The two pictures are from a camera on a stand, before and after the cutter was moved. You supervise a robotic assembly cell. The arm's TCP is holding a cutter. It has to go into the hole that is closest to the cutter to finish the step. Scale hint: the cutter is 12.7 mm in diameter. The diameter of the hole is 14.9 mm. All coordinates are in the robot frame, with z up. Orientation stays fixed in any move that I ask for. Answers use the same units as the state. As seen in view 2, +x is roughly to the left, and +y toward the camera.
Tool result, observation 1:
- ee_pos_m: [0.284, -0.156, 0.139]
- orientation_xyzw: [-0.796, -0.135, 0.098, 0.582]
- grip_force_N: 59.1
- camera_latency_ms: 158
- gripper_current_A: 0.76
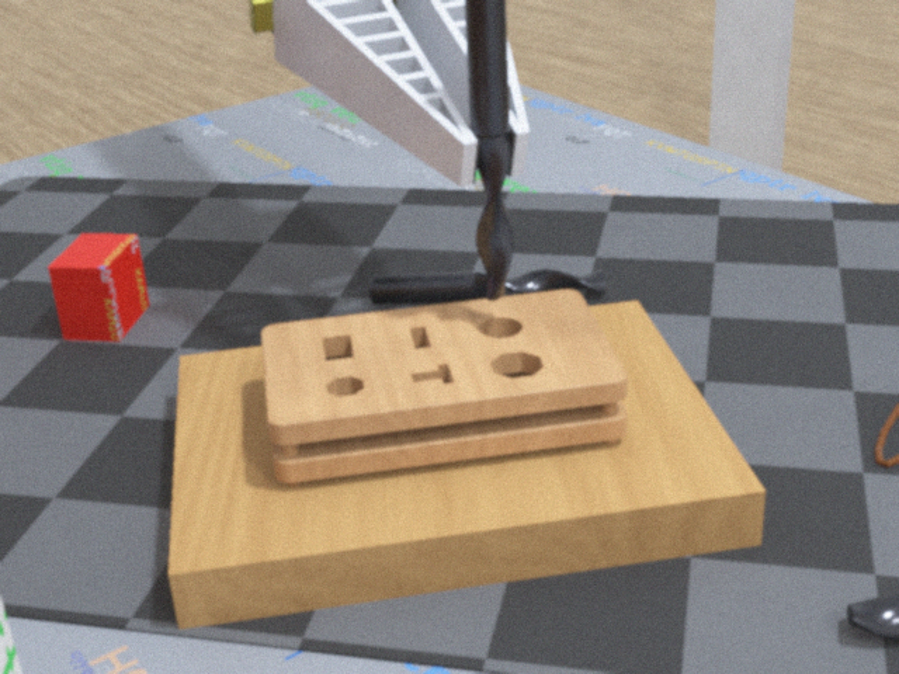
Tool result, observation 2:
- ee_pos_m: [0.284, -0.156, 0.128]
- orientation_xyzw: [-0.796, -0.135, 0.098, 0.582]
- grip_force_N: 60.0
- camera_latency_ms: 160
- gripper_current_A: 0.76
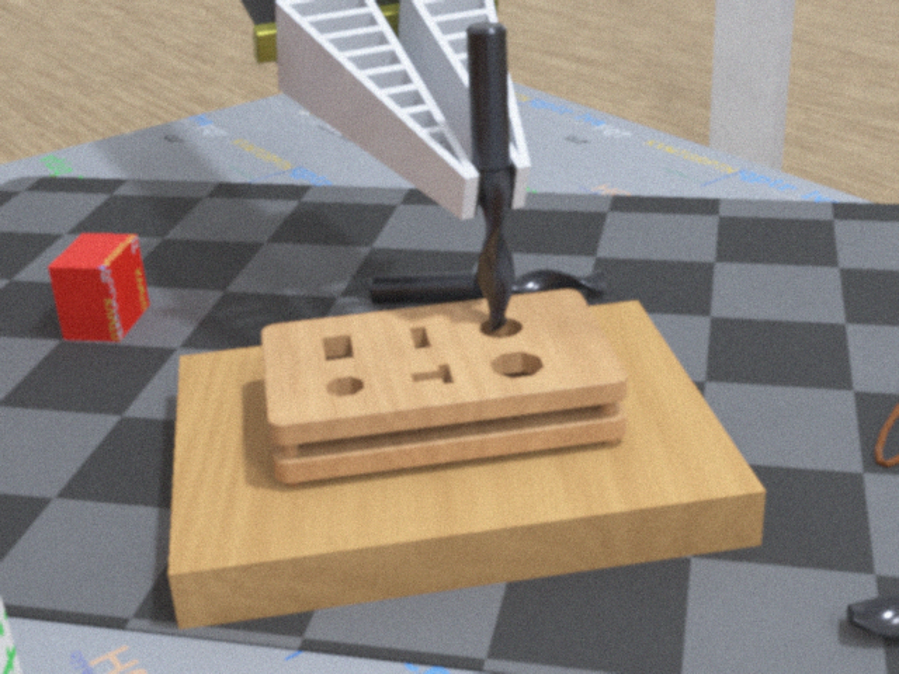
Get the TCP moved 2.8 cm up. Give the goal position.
[0.284, -0.156, 0.156]
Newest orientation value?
[-0.796, -0.135, 0.098, 0.582]
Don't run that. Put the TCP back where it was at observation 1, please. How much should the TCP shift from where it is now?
[0.000, 0.000, 0.011]
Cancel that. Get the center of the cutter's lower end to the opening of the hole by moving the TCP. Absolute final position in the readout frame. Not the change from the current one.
[0.283, -0.154, 0.128]
